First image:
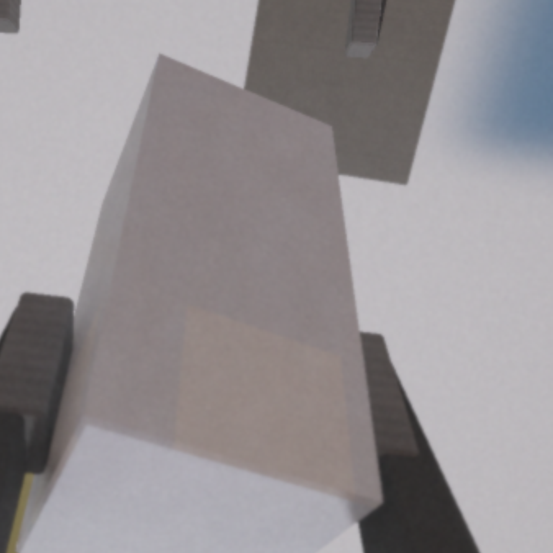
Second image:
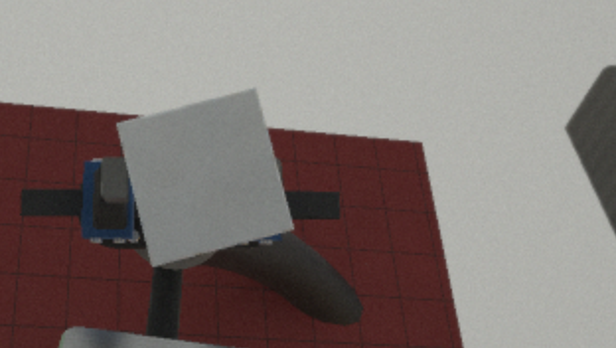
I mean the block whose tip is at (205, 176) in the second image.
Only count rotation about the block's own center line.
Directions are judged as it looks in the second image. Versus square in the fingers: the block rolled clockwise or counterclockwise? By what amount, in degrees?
counterclockwise, 15°
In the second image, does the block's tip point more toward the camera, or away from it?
toward
